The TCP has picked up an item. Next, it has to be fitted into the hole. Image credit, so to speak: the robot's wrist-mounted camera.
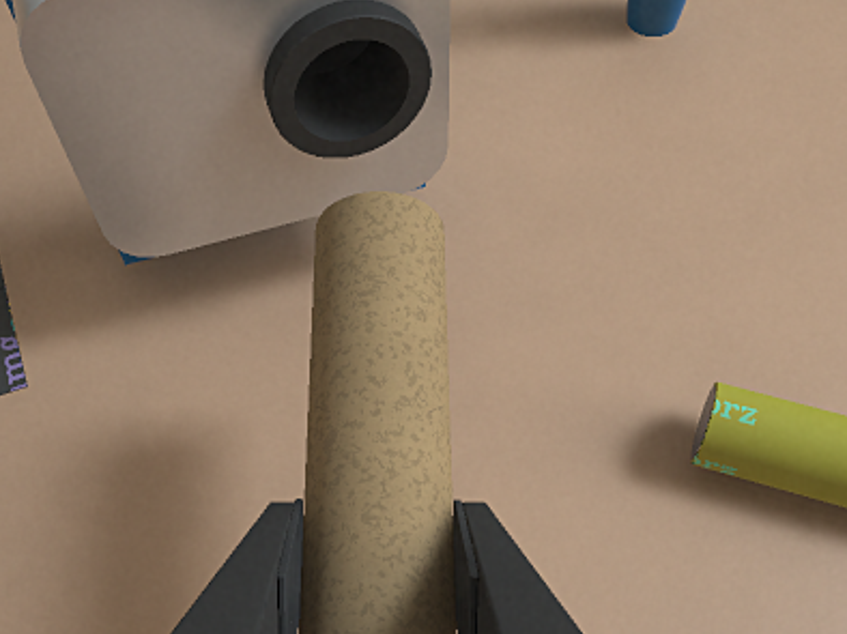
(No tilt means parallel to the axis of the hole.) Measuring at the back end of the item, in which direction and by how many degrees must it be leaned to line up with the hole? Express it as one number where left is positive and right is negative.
-18°
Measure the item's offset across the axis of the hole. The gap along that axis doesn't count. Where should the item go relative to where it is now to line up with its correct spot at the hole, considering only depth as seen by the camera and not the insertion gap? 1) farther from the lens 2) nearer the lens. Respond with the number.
2
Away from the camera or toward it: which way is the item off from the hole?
away
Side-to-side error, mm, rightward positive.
-5.9 mm
